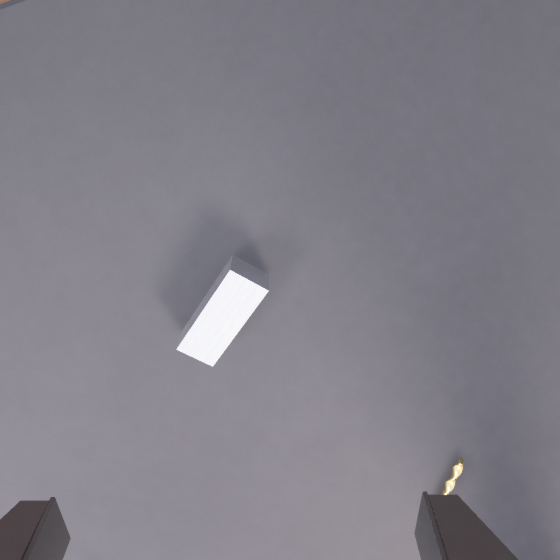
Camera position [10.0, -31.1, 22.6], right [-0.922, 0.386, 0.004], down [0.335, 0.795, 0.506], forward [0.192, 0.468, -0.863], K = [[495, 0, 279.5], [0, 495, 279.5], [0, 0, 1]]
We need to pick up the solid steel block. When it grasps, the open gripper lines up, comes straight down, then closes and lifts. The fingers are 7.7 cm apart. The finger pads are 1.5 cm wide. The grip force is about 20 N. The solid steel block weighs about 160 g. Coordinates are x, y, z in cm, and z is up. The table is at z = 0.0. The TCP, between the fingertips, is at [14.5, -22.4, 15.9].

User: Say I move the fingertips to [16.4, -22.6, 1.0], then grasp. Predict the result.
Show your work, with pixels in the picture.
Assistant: Open fingertips: [142, 240] and [302, 237]
Their height above the table: 1.0 cm
Way in: clear.
Between the pads: nothing. They close 0.6 cm to the side of it.
Answer: The fingers miss it, and close on air.

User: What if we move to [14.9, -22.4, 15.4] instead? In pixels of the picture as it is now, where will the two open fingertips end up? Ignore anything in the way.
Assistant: [55, 505] and [395, 500]

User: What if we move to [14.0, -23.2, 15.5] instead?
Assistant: [67, 474] and [427, 468]

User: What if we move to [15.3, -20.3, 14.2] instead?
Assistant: [109, 510] and [395, 506]
